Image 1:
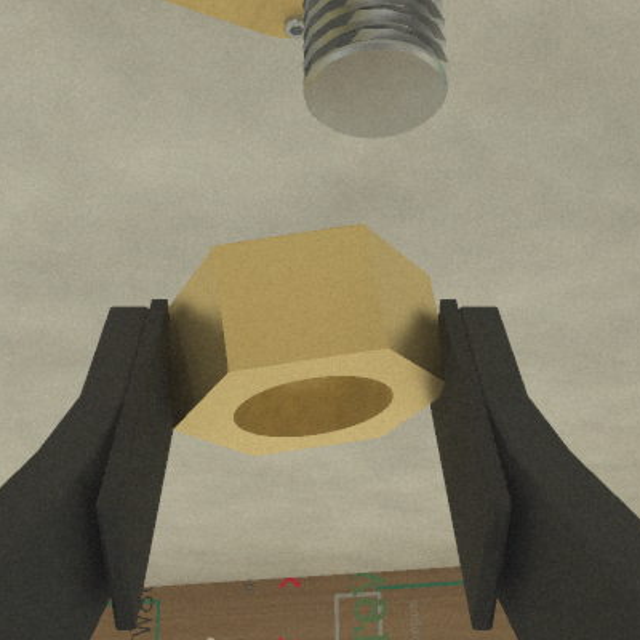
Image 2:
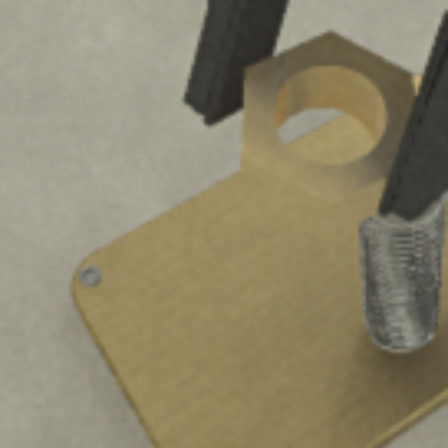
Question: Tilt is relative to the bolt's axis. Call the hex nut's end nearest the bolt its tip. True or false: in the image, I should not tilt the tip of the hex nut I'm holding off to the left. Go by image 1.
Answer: True
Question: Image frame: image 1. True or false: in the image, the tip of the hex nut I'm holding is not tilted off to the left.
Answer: False
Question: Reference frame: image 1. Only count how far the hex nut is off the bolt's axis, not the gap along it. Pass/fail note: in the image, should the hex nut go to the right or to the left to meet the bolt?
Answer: To the right
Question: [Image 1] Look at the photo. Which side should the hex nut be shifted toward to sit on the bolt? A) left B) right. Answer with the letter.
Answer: B
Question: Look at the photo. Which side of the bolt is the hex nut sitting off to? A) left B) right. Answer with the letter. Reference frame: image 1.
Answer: A
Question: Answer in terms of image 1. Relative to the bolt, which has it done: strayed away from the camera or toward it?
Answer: away
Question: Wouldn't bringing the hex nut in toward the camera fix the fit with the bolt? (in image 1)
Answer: Yes
